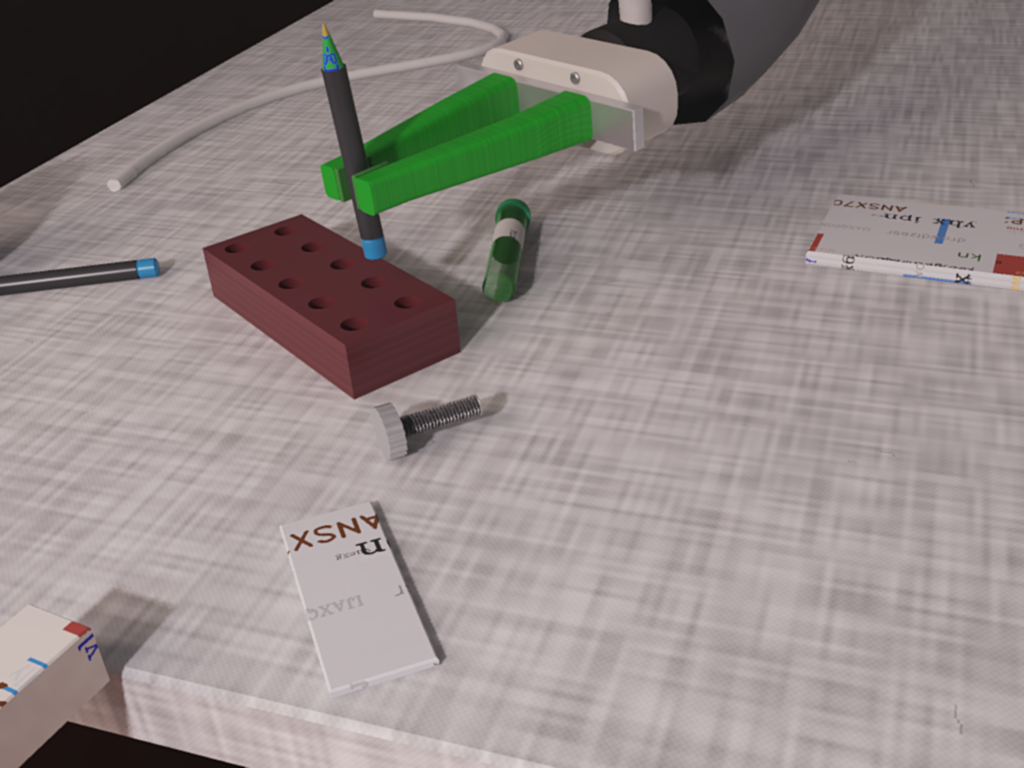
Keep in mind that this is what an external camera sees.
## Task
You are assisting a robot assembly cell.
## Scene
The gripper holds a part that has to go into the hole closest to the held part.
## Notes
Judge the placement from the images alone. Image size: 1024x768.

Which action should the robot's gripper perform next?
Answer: Tilt the part's top 4° right and 2° away from the camera, pivoting on its bottom. Move the part 2.7 mm left. Then push it straight in.
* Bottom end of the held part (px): [376, 255]
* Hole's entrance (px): [373, 282]
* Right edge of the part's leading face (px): [385, 254]
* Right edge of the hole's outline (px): [386, 280]
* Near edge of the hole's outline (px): [374, 288]
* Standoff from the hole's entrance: 11.5 mm
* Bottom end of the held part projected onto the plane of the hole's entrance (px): [380, 281]
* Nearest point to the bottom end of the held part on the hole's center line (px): [370, 256]
